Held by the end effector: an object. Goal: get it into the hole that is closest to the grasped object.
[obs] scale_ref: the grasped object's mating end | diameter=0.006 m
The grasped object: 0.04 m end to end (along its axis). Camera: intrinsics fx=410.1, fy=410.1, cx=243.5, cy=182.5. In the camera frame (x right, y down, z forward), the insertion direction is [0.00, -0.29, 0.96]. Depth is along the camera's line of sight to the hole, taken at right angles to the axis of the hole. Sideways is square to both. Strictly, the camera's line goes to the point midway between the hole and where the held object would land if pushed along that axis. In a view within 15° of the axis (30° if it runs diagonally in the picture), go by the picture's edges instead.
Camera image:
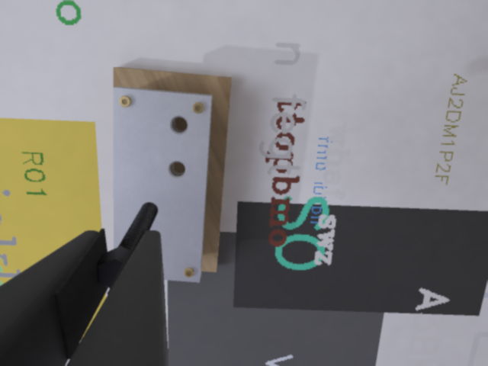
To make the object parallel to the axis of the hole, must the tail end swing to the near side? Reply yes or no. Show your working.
Leading end at (149, 209)
30 mm back along its center line: (126, 253)
If it were straight, that would be at (125, 248)
The difference has a component of 4.6 px to the far side
At about 3.31 px/mm, that's 4.6 / 3.31 = 1.4 mm
Its tail end leans asin(1.4 / 30) = 3° that way, so its leading end points to the near side
Final answer: yes

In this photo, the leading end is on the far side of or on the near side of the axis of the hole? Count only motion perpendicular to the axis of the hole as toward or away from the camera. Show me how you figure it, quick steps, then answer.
Leading end at (149, 209), hole at (177, 169)
Gap along the axis ≈ 51.4 mm
Pushed straight in, it lands at (174, 170)
Its miss has a component of 2.4 px to the far side
Scale that way ≈ 2.07 px/mm
Offset = 2.4 / 2.07 = 1.2 mm
Final answer: far side

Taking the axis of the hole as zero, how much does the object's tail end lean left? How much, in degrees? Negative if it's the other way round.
-2

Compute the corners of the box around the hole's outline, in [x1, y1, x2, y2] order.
[169, 162, 185, 177]

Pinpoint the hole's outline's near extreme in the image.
(181, 163)

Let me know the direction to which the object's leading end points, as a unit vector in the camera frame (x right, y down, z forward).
[0.00, -0.34, 0.94]
